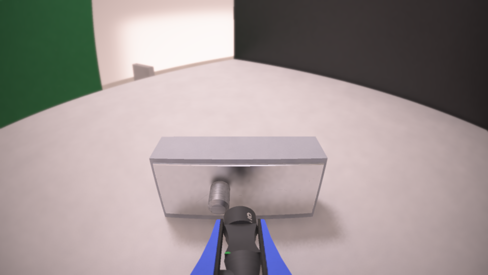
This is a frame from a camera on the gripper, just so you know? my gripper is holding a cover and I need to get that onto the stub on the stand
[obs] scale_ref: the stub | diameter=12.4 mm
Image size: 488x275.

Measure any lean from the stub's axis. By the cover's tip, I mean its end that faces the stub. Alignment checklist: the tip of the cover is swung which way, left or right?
left
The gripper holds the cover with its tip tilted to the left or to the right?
The tip is tilted to the left.
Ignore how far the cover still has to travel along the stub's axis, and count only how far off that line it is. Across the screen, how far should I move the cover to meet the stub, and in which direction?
12 mm to the left
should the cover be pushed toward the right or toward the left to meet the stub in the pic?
toward the left
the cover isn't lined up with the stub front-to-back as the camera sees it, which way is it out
back, away from the camera
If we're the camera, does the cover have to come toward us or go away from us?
toward us
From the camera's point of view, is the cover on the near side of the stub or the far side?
The far side.
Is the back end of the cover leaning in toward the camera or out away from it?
toward
